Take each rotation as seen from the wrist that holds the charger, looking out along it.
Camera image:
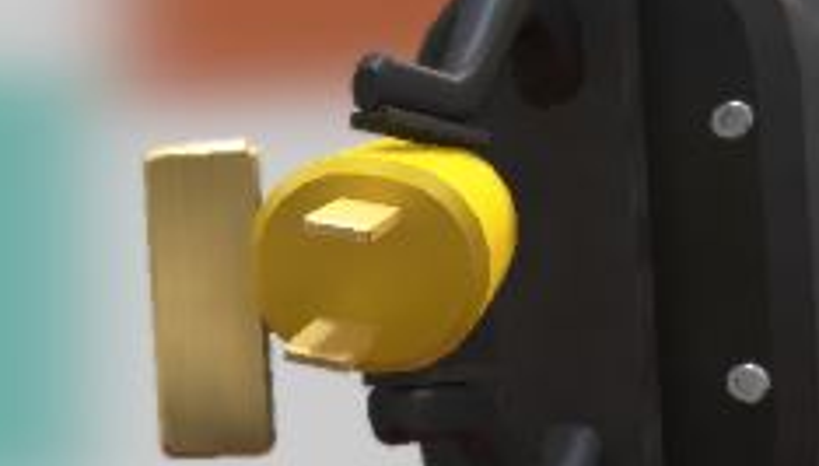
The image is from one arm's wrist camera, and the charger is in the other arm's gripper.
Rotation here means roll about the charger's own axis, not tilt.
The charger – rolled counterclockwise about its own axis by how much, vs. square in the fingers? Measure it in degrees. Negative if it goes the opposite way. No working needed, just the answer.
15

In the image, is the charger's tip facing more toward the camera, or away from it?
toward
